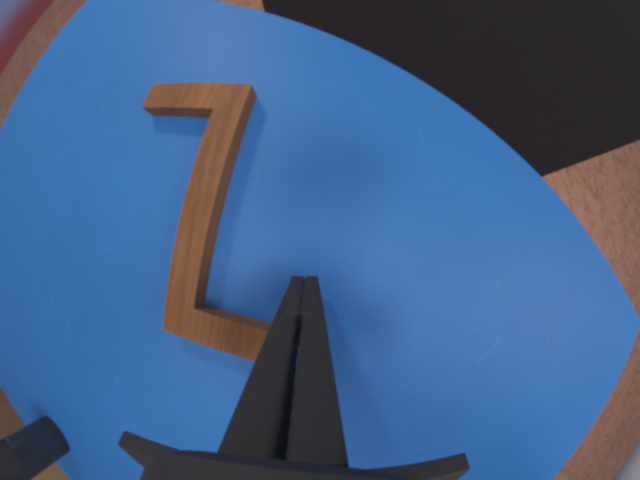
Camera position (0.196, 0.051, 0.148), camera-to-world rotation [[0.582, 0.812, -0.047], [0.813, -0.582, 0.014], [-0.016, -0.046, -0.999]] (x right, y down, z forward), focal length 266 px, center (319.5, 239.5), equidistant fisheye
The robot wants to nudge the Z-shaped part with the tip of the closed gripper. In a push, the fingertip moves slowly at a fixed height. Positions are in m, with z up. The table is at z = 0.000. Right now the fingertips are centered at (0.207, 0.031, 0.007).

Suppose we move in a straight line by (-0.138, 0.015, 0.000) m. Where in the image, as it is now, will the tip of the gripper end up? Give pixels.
(203, 98)

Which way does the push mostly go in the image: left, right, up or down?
up

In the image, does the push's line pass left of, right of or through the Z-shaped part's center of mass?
Right of it

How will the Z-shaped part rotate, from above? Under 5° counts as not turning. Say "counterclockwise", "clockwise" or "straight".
counterclockwise
